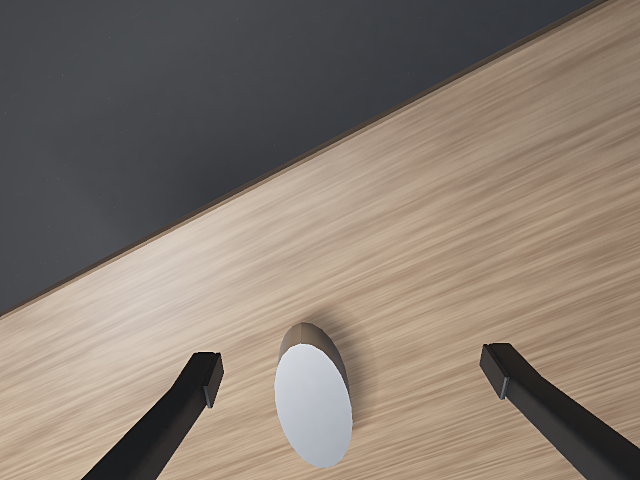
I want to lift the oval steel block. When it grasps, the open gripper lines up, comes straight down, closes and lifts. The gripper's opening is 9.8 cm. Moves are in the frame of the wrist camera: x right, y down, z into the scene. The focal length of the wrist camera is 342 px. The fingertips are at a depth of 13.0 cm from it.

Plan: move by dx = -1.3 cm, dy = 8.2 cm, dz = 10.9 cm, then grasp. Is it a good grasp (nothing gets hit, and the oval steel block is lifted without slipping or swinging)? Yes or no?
No

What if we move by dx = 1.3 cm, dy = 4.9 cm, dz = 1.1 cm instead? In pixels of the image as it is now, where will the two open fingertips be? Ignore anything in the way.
(260, 471) and (499, 464)

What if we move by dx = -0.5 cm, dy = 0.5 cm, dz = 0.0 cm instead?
(210, 375) and (468, 367)

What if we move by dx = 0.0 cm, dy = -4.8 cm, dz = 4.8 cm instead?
(248, 237) and (437, 231)

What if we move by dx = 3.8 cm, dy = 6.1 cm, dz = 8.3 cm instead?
(321, 413) and (478, 408)
